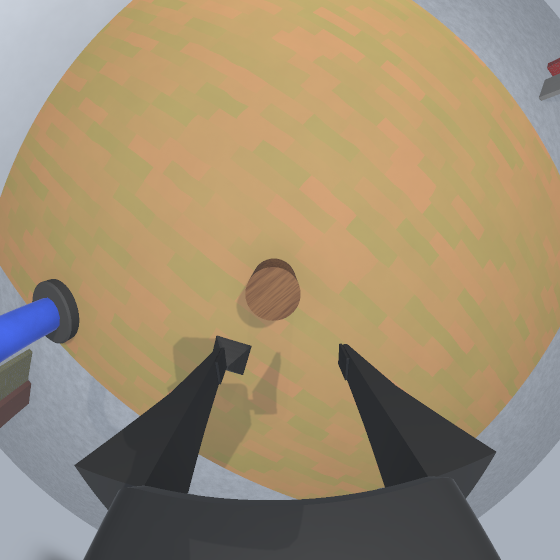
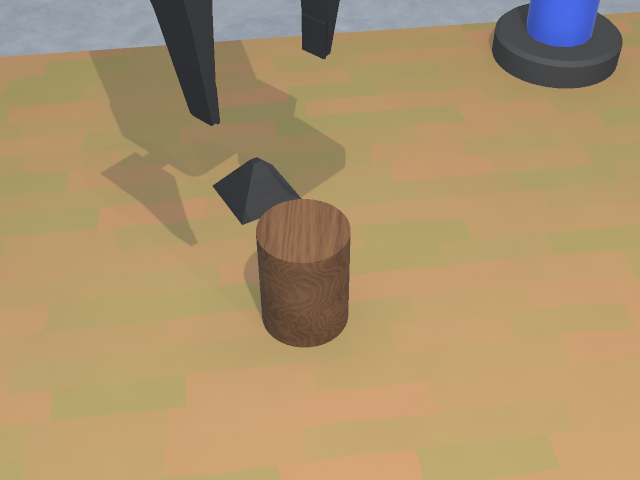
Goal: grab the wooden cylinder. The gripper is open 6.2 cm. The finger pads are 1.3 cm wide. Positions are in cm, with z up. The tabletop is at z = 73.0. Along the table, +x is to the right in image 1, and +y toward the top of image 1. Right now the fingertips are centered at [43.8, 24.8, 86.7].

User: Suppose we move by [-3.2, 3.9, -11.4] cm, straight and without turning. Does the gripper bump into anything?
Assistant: Yes.

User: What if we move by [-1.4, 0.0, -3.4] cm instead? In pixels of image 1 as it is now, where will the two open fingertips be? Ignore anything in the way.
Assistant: [214, 333] and [306, 331]

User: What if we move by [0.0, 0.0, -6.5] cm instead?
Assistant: [241, 318] and [320, 315]

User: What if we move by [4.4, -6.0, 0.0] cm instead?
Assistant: [302, 435] and [391, 424]

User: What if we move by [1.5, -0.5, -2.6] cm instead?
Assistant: [257, 346] and [352, 341]
